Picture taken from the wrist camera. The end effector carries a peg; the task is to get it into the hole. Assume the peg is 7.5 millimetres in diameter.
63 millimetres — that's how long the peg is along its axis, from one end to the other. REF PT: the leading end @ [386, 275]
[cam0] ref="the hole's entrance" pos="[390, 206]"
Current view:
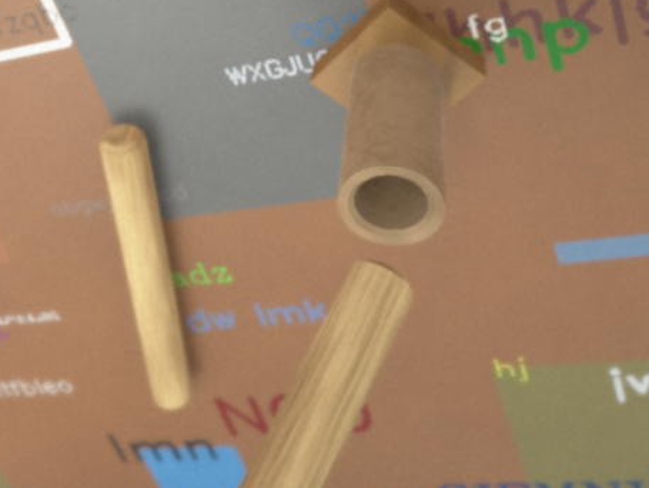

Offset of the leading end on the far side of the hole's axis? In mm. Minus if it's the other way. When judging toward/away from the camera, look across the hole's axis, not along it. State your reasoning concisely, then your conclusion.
Leading end at [386, 275], hole at [390, 206]
Gap along the axis ≈ 8.2 mm
Pushed straight in, it lands at [388, 224]
Its miss has a component of 17.6 px farther from the camera
Scale that way ≈ 6.17 px/mm
Offset = 17.6 / 6.17 = 2.9 mm
Final answer: 2.9
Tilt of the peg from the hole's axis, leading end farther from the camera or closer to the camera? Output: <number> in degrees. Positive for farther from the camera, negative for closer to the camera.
-18
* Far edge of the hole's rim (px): [389, 233]
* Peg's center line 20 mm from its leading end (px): [307, 436]
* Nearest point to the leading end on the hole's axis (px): [388, 257]
